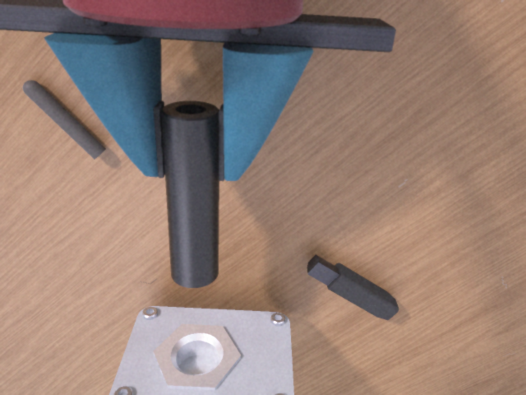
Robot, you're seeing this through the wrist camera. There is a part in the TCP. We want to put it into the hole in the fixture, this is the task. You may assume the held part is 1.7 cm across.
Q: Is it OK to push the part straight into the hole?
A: Yes. It's lined up and straight, so slide it straight in.
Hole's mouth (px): [197, 353]
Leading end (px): [194, 272]
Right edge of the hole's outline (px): [218, 351]
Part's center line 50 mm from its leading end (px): [191, 142]
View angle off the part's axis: 51 degrees
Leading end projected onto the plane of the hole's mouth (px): [197, 353]
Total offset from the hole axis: 0.1 mm
